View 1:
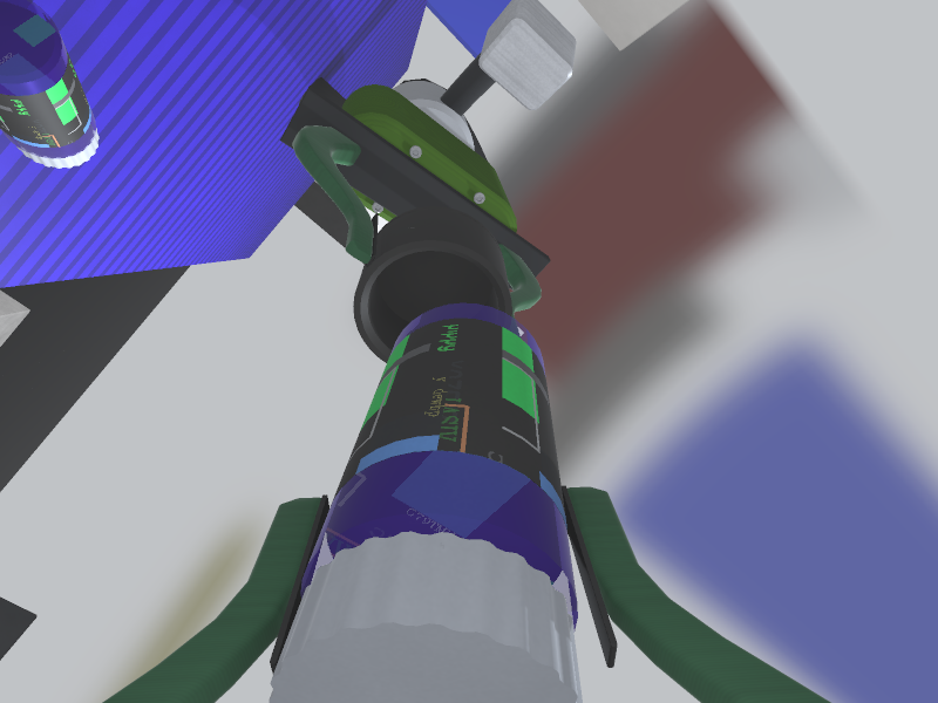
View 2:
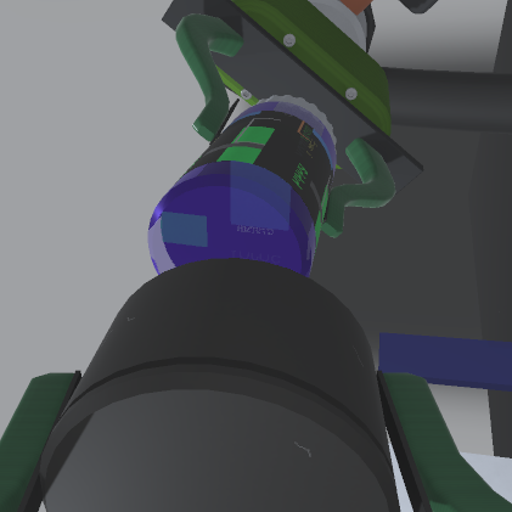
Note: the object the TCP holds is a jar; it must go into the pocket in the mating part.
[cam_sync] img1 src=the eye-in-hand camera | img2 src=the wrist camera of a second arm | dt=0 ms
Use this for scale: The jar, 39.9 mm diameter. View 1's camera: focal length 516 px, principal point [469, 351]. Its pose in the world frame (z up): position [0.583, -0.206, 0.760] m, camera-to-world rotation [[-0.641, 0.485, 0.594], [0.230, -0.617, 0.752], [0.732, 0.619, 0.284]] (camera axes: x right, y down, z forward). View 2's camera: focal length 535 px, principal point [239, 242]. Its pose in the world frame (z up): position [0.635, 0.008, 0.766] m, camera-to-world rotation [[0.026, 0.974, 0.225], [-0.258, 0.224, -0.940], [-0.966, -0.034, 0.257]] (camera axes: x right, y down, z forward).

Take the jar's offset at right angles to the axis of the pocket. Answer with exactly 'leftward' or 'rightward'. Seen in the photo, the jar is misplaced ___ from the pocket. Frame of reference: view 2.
leftward

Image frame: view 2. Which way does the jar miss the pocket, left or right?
left

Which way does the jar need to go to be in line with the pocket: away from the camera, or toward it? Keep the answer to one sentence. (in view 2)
It needs to go away from the camera.

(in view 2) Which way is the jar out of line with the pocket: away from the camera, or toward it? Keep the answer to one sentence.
It is out of line toward the camera.

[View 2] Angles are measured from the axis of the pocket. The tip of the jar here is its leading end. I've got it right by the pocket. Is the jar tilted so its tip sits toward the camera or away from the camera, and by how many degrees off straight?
Tip away from the camera, 3.4°

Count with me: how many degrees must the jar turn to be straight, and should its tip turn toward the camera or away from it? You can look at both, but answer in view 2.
3.4 degrees, toward the camera.
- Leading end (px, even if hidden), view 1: [466, 370]
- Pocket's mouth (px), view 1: [433, 314]
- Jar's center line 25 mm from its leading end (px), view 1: [460, 428]
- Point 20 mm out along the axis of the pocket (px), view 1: [431, 351]
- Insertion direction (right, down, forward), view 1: [-0.03, -0.57, 0.82]
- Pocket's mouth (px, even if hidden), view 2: [237, 376]
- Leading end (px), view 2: [224, 257]
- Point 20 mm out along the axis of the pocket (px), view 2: [247, 315]
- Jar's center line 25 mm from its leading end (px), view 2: [248, 213]
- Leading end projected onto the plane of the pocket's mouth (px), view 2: [201, 340]
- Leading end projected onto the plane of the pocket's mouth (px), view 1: [464, 308]
